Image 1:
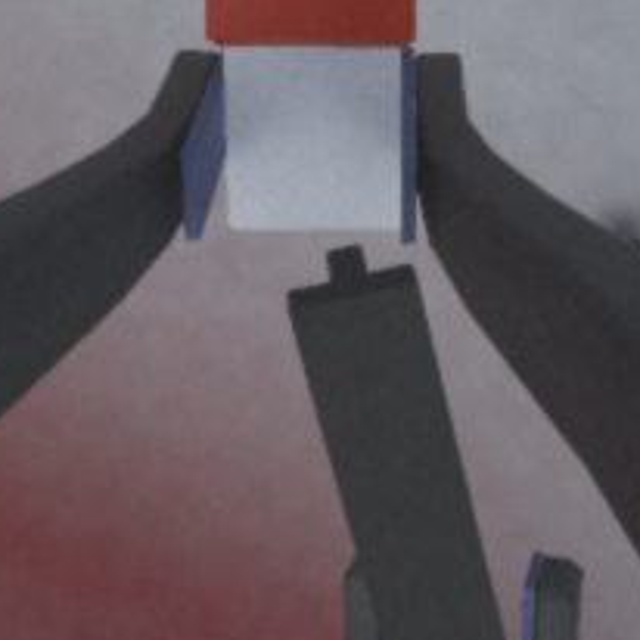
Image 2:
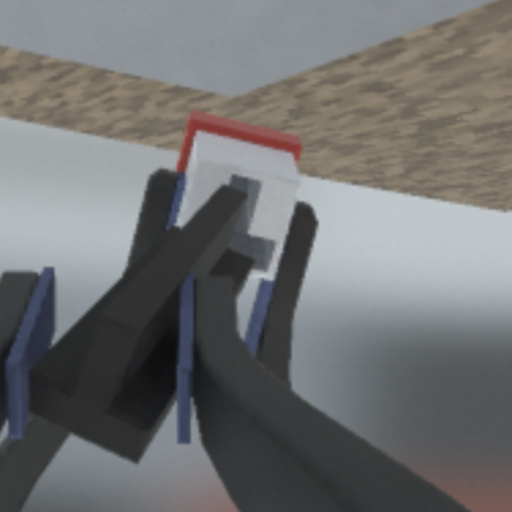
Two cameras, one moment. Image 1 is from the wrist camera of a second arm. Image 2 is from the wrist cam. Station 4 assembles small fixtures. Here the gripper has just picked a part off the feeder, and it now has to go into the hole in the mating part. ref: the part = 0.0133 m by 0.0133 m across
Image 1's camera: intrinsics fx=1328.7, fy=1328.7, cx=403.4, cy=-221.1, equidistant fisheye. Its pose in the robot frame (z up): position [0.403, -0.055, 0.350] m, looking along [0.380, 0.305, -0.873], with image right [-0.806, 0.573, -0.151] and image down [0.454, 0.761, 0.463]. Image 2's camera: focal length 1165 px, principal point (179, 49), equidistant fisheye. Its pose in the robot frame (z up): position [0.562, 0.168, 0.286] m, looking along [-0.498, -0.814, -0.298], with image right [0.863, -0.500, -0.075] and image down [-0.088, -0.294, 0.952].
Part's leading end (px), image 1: (346, 267)
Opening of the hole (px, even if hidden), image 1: (319, 202)
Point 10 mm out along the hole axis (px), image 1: (321, 291)
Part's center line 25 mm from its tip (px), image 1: (398, 465)
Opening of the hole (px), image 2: (235, 220)
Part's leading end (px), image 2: (220, 228)
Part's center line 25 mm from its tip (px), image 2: (183, 274)
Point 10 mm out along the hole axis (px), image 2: (237, 240)
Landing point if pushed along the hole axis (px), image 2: (219, 214)
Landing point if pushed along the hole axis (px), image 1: (346, 201)
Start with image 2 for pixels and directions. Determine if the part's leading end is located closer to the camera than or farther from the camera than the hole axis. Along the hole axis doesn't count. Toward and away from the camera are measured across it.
Closer
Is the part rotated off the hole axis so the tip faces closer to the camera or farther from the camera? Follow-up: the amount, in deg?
5 degrees farther
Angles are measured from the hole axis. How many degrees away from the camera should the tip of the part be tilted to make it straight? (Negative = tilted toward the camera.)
-5°
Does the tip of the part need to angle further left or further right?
Further left
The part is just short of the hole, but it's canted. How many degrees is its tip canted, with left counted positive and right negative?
-11°
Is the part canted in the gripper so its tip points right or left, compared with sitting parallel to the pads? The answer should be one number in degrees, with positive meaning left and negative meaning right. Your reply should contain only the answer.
-12
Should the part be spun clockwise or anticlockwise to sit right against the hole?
anticlockwise
